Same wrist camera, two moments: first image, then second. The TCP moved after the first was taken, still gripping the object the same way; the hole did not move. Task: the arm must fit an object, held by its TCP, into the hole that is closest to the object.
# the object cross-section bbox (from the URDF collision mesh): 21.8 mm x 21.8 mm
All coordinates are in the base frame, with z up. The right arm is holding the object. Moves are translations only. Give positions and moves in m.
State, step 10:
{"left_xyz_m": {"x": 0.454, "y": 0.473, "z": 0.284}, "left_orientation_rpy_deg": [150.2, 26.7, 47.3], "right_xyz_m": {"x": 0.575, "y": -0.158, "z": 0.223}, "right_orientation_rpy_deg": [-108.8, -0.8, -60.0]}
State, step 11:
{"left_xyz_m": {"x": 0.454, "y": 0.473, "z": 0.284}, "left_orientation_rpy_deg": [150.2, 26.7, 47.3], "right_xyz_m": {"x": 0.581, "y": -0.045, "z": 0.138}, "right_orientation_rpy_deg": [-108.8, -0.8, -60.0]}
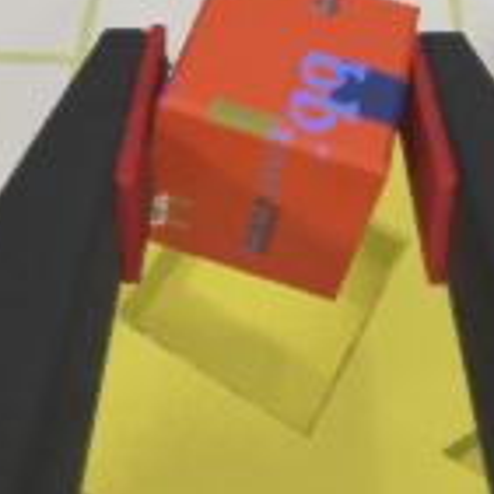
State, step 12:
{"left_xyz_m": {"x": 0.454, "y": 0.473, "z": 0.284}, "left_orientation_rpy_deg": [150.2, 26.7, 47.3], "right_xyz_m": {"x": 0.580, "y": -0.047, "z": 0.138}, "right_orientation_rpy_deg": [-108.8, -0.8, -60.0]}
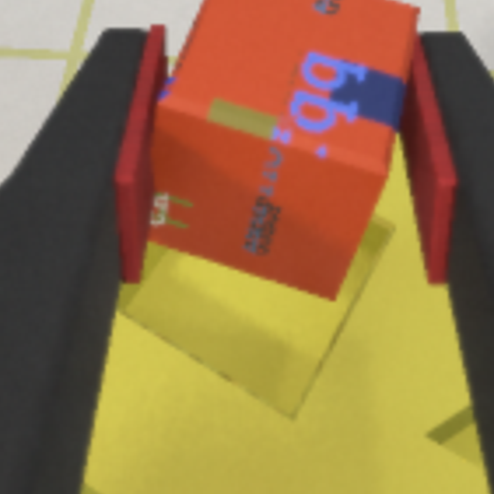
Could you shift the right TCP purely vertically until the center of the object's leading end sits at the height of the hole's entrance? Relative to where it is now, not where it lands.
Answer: {"x": 0.000, "y": 0.000, "z": -0.014}

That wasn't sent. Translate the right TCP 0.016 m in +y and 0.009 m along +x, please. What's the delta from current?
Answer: {"x": 0.009, "y": 0.016, "z": 0.000}

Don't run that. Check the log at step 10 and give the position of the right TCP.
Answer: {"x": 0.575, "y": -0.158, "z": 0.223}
